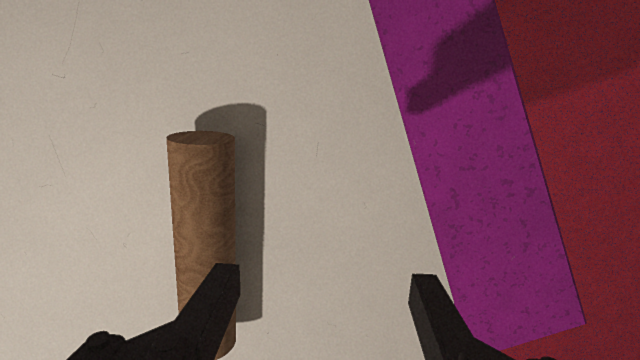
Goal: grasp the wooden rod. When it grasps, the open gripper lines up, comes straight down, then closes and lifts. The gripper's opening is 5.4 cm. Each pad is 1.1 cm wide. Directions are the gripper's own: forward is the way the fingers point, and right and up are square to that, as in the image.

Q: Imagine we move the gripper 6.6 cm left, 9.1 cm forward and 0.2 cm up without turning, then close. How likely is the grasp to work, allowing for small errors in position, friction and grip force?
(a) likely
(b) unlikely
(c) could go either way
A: a

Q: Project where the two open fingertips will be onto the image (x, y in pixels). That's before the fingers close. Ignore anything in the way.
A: (165, 177) and (260, 181)
